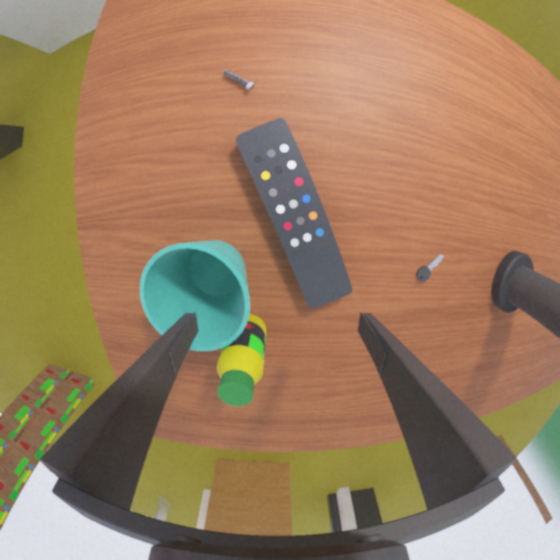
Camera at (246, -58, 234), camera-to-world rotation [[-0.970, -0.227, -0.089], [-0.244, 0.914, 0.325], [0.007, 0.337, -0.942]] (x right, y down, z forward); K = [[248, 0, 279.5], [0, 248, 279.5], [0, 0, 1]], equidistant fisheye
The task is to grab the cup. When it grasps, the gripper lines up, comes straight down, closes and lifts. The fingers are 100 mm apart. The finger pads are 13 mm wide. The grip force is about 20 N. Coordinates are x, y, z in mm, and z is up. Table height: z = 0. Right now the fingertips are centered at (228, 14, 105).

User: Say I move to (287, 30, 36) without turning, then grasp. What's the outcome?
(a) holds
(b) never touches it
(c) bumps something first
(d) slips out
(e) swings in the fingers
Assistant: a

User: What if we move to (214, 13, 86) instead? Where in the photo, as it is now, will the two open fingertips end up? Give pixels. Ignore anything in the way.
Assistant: (224, 311) and (369, 310)

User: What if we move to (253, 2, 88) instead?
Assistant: (172, 285) and (323, 285)
